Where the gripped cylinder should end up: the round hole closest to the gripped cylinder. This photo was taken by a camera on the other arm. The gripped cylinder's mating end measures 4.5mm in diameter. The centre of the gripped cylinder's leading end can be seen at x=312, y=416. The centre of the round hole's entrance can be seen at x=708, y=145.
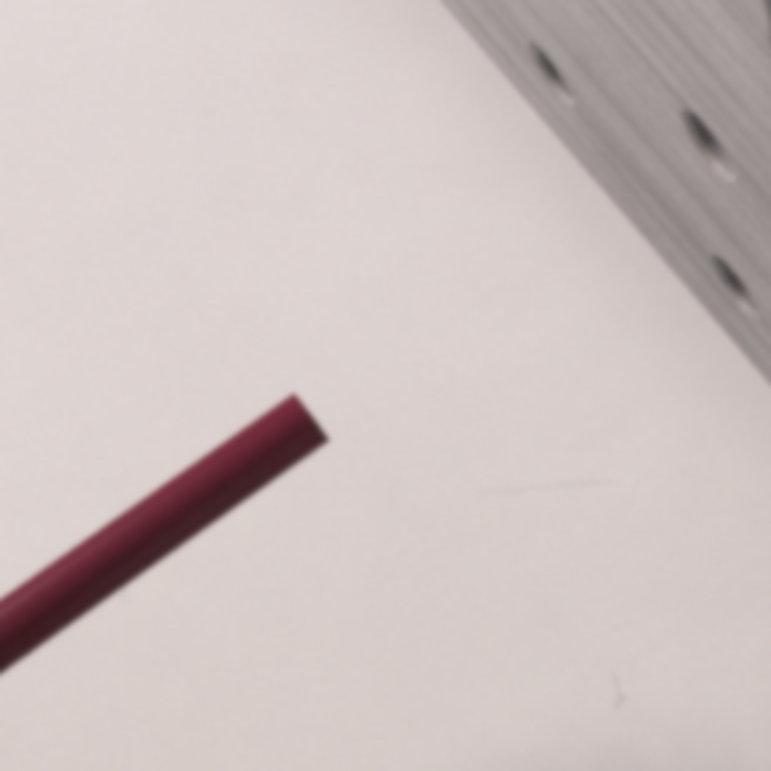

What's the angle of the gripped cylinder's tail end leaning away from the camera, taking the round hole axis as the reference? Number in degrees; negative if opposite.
0
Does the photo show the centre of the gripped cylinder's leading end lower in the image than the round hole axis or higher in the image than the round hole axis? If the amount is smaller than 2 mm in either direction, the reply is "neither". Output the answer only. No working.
neither
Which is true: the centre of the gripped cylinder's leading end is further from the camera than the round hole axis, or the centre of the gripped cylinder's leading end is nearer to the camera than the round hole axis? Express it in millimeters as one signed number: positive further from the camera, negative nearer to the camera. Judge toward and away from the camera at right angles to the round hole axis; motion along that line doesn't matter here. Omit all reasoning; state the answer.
+0.3
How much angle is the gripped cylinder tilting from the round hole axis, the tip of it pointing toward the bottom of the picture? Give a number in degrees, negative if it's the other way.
0
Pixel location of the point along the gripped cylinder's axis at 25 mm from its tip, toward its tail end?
x=29, y=616
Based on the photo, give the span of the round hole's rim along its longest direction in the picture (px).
77 px
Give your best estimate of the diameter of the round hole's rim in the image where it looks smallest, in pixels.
17 px
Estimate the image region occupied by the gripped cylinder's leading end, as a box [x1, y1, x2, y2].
[293, 392, 330, 440]
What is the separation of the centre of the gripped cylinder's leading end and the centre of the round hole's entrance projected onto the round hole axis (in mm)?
37.1 mm
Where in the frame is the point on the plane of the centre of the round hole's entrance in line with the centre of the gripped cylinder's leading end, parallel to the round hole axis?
x=703, y=140
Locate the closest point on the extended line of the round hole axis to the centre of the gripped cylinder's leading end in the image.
x=316, y=422
